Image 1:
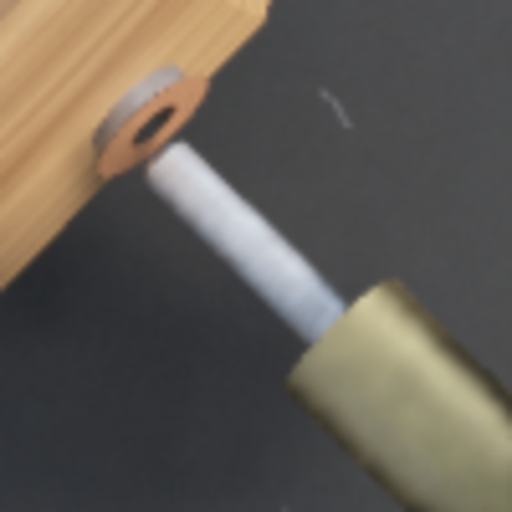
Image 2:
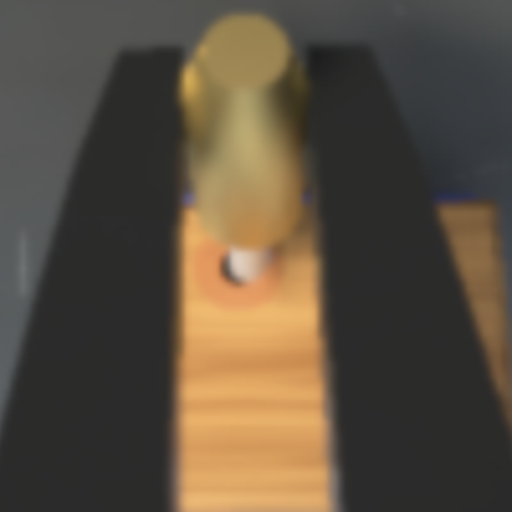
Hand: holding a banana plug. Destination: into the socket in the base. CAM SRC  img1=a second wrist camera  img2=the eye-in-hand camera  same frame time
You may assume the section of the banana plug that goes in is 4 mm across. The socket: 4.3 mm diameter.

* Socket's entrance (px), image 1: (153, 125)
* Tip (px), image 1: (159, 157)
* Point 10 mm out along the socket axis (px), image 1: (247, 226)
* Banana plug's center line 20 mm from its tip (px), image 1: (360, 355)
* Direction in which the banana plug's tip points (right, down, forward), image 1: [-0.69, -0.69, 0.20]
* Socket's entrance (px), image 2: (238, 267)
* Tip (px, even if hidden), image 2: (249, 265)
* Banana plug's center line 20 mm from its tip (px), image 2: (247, 191)
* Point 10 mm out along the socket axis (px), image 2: (240, 234)
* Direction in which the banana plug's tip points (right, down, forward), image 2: [-0.01, 0.48, 0.88]
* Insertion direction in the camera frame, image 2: [-0.05, 0.48, 0.88]
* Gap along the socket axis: 2.1 mm
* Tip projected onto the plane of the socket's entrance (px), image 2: (248, 272)
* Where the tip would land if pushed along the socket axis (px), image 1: (139, 135)
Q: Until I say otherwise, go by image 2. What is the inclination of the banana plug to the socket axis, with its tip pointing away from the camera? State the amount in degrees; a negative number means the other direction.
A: 0.0
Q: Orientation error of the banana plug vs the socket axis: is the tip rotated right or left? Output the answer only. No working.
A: Right
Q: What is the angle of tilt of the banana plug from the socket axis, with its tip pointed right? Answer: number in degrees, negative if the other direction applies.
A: 2.5
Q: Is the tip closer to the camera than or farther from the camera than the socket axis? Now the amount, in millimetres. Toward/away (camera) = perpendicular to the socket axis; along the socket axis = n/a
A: 0.4 mm closer
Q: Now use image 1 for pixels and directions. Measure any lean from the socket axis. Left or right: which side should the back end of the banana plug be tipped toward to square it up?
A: Left
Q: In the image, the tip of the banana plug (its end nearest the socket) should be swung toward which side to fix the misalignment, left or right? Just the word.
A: right
